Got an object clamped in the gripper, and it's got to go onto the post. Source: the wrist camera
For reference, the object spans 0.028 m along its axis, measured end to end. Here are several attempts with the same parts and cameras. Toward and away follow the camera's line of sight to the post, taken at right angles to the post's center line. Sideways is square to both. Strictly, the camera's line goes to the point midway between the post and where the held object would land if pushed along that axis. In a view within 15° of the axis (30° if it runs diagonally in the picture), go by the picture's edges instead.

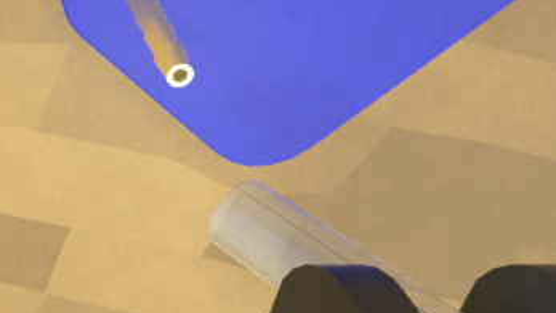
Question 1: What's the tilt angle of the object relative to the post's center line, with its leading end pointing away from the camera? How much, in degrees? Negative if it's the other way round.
-18
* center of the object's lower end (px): (233, 210)
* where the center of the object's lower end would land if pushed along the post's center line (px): (175, 90)

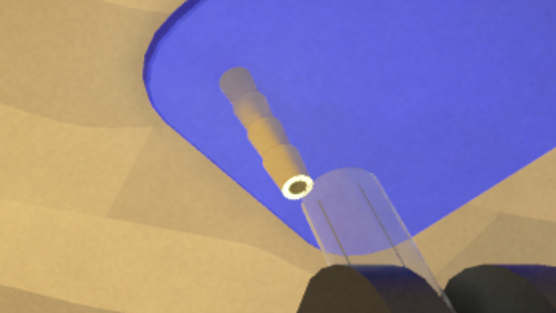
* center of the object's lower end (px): (339, 195)
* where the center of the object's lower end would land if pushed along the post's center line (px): (333, 185)

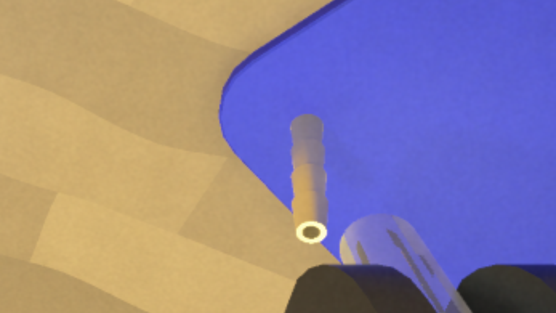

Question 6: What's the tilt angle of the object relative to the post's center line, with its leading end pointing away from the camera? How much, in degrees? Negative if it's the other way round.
21
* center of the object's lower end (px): (379, 247)
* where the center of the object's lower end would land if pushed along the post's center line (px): (376, 227)

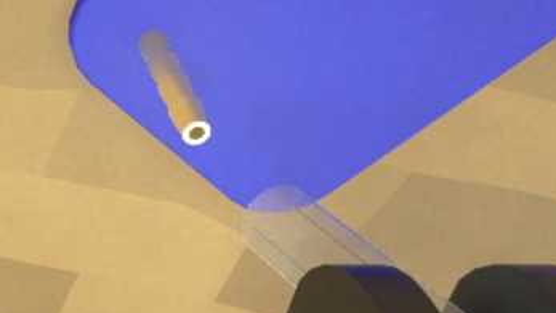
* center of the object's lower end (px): (270, 215)
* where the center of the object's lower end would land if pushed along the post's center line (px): (231, 143)

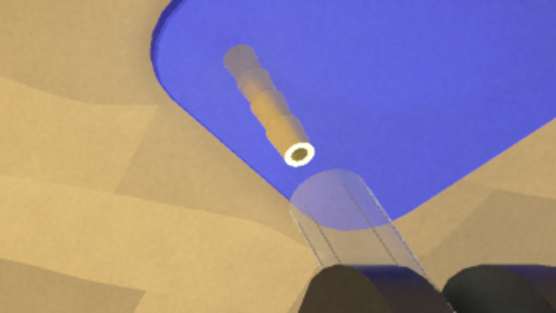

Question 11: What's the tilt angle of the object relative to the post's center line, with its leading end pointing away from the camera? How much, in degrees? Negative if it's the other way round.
0
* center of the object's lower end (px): (326, 197)
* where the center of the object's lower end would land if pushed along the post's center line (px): (299, 154)
